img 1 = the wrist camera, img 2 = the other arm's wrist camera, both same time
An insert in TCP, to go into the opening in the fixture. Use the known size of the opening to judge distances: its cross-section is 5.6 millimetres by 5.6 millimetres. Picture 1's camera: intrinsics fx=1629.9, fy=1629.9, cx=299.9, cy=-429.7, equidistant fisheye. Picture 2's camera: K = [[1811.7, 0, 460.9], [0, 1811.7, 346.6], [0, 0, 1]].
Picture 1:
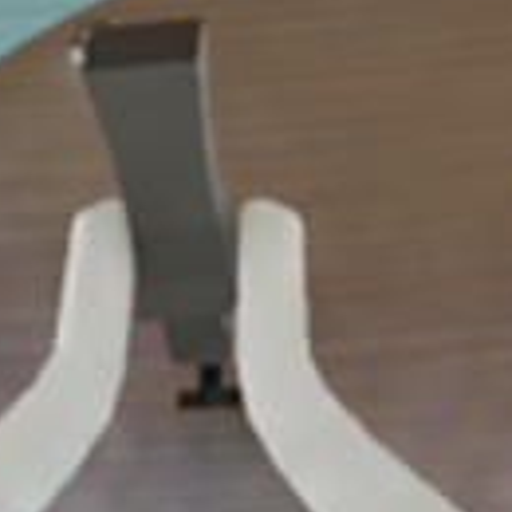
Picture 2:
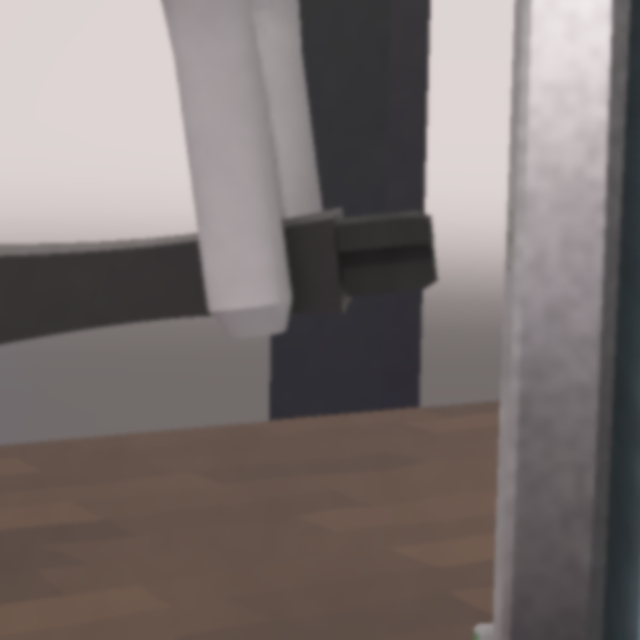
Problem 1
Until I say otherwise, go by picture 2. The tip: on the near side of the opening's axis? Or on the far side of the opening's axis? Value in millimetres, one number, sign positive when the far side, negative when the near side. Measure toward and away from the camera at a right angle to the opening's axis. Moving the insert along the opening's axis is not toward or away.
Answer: 0.2
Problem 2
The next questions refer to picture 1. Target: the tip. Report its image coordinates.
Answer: [205, 347]
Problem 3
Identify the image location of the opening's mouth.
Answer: [210, 383]
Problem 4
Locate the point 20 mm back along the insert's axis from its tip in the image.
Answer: [165, 159]
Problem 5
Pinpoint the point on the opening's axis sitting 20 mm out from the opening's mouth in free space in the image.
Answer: [176, 226]
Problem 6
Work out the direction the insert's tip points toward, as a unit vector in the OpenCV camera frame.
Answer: [0.12, 0.96, 0.27]
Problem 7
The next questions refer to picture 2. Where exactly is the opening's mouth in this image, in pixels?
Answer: [509, 252]
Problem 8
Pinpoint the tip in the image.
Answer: [434, 249]
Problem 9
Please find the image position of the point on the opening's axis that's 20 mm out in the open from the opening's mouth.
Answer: [211, 242]
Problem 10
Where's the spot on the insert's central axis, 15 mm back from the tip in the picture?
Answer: [212, 272]
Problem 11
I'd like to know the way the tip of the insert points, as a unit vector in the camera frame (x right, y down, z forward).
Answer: [0.99, -0.10, -0.02]
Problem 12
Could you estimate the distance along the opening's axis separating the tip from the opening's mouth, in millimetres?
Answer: 5.0
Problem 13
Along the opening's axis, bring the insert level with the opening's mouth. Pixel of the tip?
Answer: [509, 251]
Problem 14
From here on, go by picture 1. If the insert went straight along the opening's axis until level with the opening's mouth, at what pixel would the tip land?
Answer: [213, 383]
